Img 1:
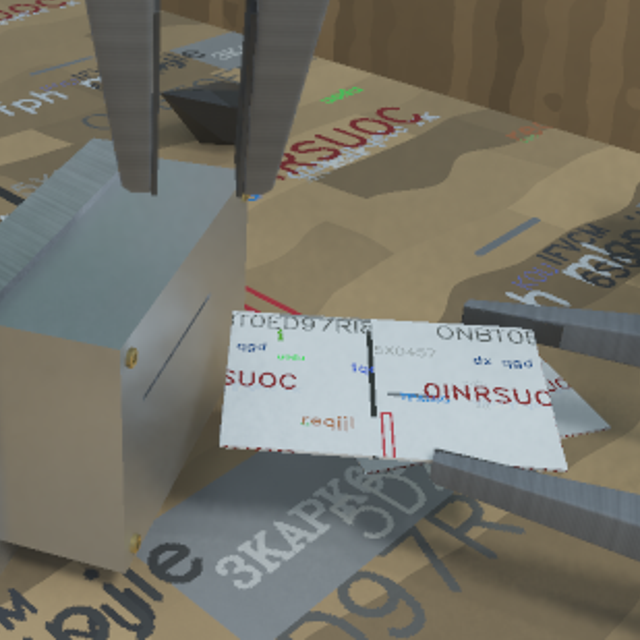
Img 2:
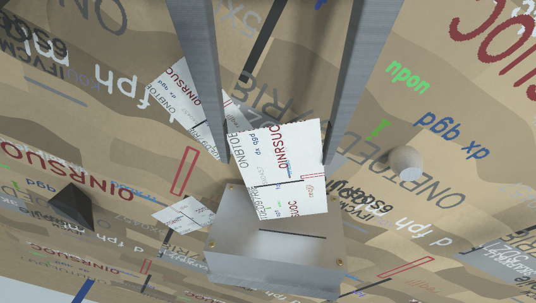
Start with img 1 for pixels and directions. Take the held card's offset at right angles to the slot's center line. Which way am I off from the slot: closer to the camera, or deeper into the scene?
Deeper into the scene.
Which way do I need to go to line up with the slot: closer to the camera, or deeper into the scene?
Closer to the camera.
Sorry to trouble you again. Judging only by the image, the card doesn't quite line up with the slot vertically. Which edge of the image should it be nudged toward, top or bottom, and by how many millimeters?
Top, 5.7 mm
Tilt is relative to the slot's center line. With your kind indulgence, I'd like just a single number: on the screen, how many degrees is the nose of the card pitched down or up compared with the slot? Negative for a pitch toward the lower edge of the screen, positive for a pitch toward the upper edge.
-8°
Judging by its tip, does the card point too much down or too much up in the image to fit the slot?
down
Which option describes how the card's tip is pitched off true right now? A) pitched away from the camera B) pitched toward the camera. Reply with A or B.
B
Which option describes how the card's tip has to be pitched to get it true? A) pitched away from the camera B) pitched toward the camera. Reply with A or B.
A
